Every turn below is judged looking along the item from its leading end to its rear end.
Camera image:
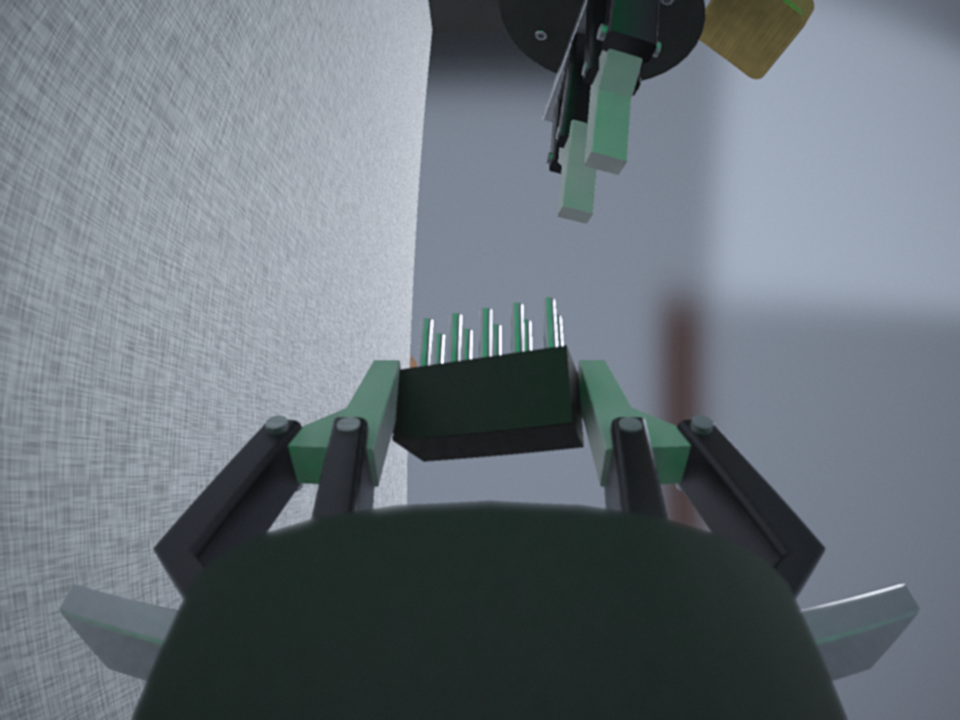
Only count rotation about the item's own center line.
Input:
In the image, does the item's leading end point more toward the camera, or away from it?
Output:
Away
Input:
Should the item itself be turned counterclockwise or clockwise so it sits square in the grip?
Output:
Counterclockwise
